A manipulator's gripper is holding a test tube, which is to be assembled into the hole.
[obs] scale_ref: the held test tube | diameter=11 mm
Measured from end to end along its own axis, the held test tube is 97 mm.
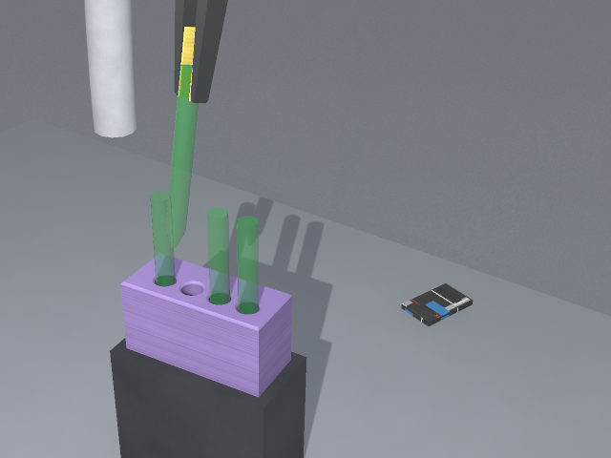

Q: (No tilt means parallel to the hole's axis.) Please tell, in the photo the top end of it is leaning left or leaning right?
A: right
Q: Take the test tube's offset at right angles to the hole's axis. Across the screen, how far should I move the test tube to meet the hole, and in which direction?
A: 8.9 mm to the right
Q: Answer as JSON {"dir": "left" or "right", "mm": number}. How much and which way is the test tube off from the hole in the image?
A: {"dir": "left", "mm": 8.9}
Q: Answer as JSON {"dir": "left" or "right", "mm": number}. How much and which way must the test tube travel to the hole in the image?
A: {"dir": "right", "mm": 8.9}
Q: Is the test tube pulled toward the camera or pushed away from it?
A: pulled
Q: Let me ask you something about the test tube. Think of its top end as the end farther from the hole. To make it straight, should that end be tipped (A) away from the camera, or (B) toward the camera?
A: B
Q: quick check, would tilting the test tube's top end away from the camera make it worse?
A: yes
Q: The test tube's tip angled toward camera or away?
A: toward
